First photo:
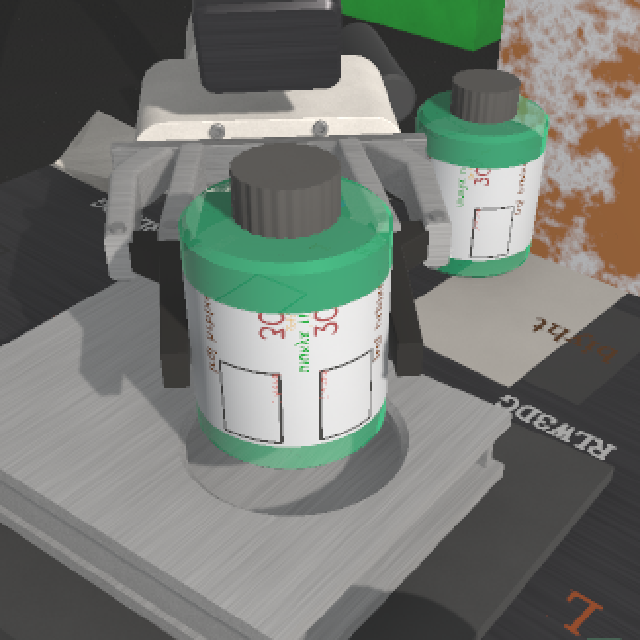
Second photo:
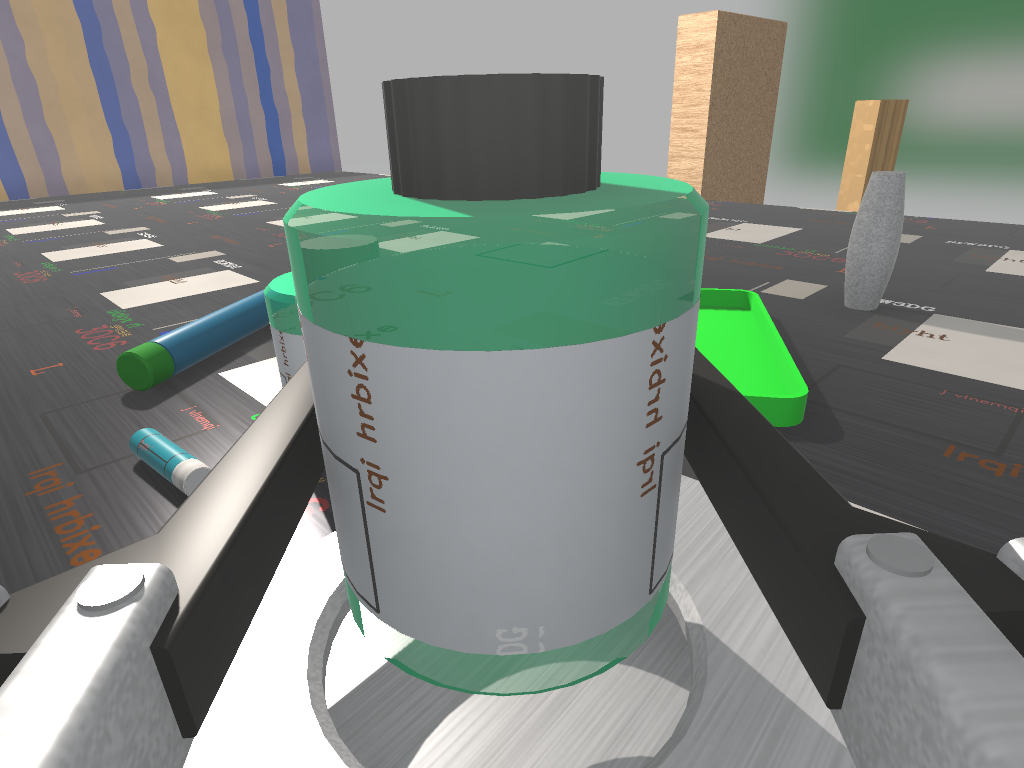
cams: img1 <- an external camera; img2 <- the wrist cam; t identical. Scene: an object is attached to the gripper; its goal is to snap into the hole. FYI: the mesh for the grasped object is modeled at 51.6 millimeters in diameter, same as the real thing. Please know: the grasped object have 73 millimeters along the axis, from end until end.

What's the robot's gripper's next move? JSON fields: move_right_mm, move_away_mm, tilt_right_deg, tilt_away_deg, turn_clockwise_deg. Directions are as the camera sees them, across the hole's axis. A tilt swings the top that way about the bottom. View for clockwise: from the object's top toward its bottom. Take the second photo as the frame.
{"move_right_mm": -0.6, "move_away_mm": -1.6, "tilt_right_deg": 0, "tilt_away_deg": 0, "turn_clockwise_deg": 0}
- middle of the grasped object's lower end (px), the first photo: (291, 412)
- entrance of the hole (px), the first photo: (293, 435)
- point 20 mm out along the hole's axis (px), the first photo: (292, 378)
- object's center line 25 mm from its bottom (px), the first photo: (289, 336)
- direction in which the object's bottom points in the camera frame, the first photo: [-0.01, 0.77, 0.63]
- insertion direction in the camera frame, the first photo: [-0.01, 0.77, 0.64]
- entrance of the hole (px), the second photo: (507, 620)
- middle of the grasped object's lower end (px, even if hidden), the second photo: (508, 568)
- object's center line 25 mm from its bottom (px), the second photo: (504, 436)
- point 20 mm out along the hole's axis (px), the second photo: (503, 523)
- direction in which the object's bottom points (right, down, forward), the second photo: [0.02, 0.91, 0.41]
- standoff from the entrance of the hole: 10 mm
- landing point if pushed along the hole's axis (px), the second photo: (510, 613)
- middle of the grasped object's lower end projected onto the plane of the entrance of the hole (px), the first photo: (292, 439)
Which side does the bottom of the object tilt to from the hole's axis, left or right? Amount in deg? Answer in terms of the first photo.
0°
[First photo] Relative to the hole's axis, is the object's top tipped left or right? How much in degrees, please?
0°
